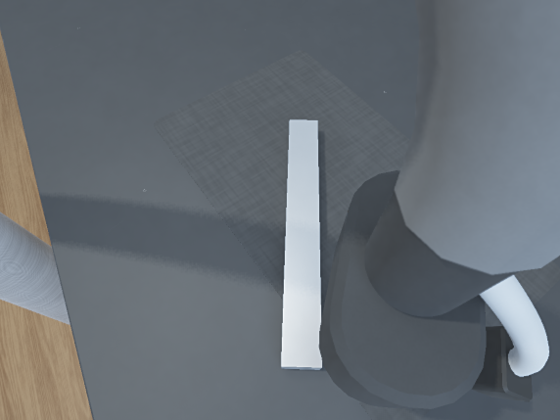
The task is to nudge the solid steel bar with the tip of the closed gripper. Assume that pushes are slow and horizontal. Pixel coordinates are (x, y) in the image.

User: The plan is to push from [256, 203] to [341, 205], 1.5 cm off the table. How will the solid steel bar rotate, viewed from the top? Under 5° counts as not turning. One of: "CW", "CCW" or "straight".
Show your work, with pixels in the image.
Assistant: In the image, it goes mostly right.
The center of mass is at [302, 225].
The push's line passes above the center of mass.
Pushing right, above the center of mass, turns it clockwise.
Answer: CW
